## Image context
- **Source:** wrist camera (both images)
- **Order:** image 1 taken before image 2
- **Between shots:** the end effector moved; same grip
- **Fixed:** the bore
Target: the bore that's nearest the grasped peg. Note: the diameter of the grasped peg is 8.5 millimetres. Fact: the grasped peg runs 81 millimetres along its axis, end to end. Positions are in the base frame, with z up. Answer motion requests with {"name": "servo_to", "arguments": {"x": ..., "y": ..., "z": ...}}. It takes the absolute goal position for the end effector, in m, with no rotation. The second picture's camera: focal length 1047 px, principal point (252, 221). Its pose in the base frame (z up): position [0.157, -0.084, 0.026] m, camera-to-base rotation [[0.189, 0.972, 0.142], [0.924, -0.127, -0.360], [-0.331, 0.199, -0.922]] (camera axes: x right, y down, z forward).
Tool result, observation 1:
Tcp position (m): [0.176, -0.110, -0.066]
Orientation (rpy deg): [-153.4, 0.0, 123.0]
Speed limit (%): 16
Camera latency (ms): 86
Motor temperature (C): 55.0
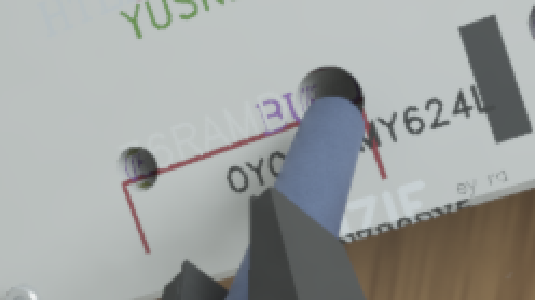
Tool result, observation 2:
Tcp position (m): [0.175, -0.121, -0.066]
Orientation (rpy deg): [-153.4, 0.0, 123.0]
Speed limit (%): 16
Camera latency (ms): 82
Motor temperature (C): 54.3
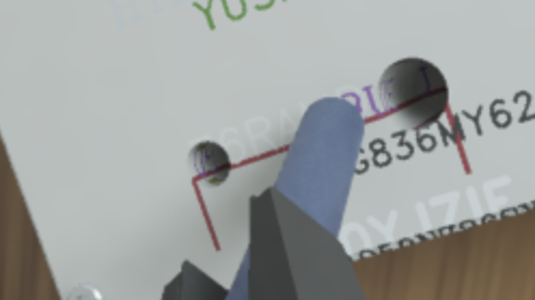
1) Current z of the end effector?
-0.066 m
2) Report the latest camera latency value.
82 ms
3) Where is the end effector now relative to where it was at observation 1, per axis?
[-0.001, -0.011, 0.000]
